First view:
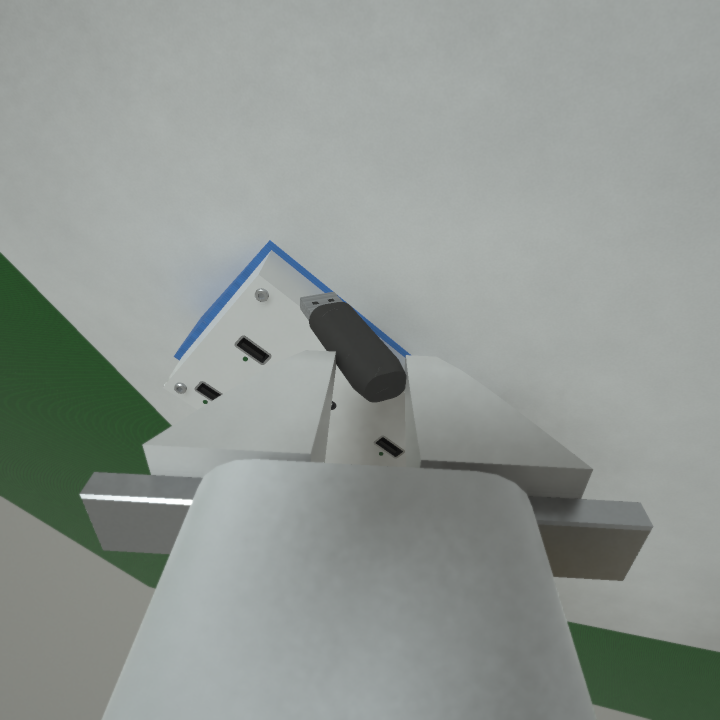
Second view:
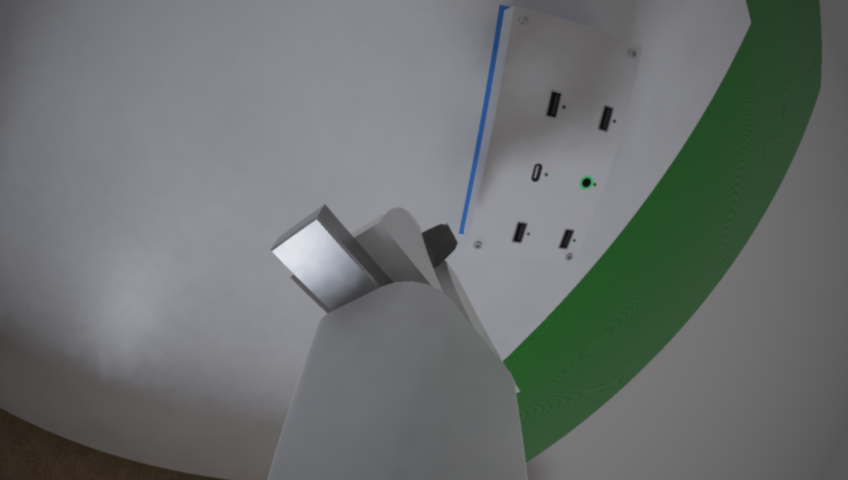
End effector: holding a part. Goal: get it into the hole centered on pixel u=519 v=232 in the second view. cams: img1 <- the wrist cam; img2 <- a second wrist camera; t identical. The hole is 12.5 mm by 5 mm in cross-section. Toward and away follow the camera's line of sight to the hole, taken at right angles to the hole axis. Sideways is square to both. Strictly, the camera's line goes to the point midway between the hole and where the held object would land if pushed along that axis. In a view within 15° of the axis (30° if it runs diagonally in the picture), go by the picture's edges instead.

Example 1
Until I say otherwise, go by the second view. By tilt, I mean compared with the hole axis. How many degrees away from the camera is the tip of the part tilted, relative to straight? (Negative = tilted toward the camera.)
25.8°
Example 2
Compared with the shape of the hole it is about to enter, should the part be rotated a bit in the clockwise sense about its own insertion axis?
Yes
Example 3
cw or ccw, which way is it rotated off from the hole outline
ccw
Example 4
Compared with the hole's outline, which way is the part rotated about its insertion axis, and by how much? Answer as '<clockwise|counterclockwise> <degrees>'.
counterclockwise 40.1
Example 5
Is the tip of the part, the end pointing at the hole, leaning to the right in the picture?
Yes
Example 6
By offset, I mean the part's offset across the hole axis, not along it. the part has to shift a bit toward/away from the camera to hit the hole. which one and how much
away, 17.3 mm
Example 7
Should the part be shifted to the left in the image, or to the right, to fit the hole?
It should be shifted to the right.
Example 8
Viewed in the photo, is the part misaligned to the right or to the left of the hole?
Left
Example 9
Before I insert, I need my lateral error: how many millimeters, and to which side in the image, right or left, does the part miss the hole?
36.9 mm, left
